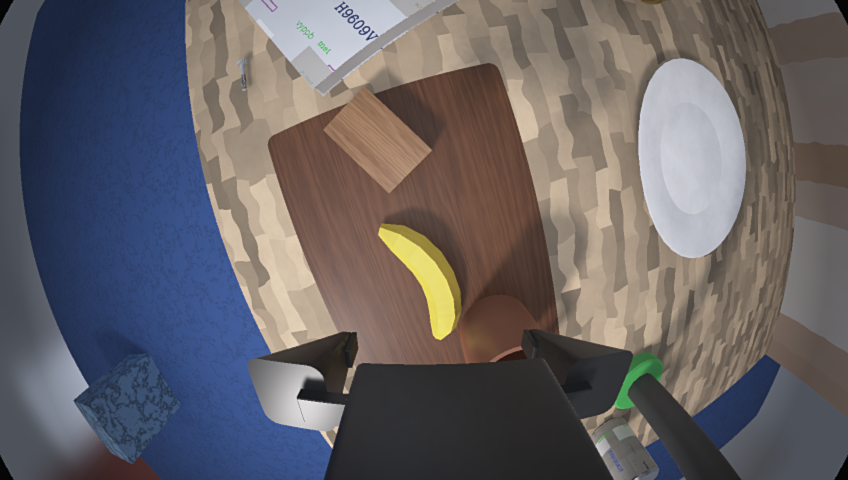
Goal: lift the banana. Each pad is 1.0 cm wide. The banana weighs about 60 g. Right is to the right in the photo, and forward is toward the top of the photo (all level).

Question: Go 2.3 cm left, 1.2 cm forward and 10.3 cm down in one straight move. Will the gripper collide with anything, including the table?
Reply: No.
